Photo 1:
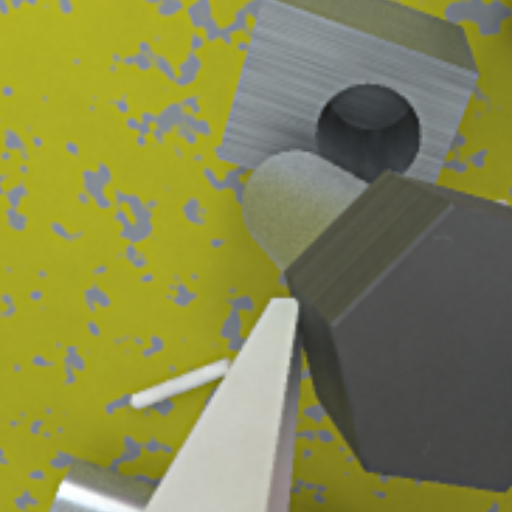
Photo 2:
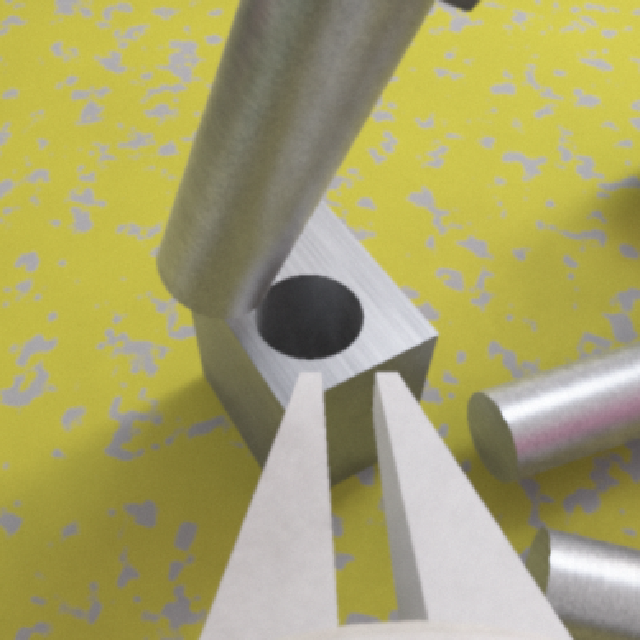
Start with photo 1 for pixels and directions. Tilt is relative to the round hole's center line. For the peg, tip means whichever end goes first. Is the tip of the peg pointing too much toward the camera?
No
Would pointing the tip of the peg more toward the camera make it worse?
No
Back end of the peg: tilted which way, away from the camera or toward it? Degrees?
Toward the camera, 14°
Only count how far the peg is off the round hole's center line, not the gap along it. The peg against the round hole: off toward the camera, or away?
away
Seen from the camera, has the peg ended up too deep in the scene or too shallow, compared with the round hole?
Too deep
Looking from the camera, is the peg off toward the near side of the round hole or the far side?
Far side
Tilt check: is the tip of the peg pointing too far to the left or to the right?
left
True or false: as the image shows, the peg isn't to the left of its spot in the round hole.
False
